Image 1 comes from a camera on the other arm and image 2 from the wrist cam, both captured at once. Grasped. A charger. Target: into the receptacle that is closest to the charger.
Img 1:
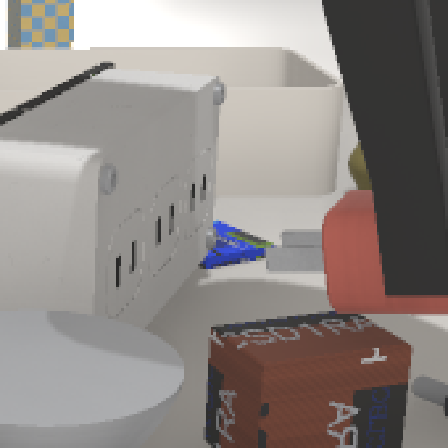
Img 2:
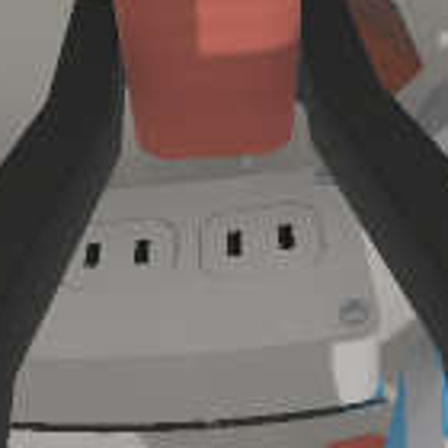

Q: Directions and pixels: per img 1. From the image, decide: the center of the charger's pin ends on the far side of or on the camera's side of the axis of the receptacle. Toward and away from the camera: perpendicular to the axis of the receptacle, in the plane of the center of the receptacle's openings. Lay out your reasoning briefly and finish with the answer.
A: Img 1: leading end at (274, 251), receptacle at (125, 264)
Img 2: leading end at (216, 159), receptacle at (260, 240)
Let g be the gap along the axis, d the offset away from img 1's camera, and s the offset downward in img 1
s ≈ -7.8 mm
In img 1 it looks 35.1 mm out along the axis: 0.96 g + 0.27 d = 35.1
In img 2 it looks -6.1 mm across the axis (right is positive): -0.92 d + 0.39 s = -6.1
Solving: g = 35.6 mm, d = 3.3 mm
=> far side

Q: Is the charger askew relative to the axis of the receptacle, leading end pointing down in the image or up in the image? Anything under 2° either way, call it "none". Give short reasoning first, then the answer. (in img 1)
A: Leading end at (274, 251)
20 mm back along its center line: (357, 250)
If it were straight, that would be at (359, 262)
The difference has a component of 11.6 px up in the image
At about 4.23 px/mm, that's 11.6 / 4.23 = 2.7 mm
Its tail end leans asin(2.7 / 20) = 8° that way, so its leading end points down in the image
=> down

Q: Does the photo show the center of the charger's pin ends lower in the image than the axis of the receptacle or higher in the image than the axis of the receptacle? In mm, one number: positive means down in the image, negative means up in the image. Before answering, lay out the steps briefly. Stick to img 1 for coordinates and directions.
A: Leading end at (274, 251), receptacle at (125, 264)
Gap along the axis ≈ 35.6 mm
Pushed straight in, it lands at (133, 233)
Its miss has a component of 30.9 px up in the image
Scale that way ≈ 3.94 px/mm
Offset = 30.9 / 3.94 = 7.8 mm
=> -7.8

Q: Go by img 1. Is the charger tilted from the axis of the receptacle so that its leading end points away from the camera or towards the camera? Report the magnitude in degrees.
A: away, 10°

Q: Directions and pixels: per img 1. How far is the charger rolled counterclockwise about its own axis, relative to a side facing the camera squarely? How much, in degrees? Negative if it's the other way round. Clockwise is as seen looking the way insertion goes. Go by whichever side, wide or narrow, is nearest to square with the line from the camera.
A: 17
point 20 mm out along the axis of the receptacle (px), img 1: (204, 274)
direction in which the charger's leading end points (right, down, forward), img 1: [-0.84, 0.03, 0.54]
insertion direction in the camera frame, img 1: [-0.91, -0.12, 0.40]
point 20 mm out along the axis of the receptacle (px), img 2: (250, 186)
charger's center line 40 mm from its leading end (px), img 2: (209, 25)
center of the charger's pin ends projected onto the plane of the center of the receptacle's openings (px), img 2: (237, 262)
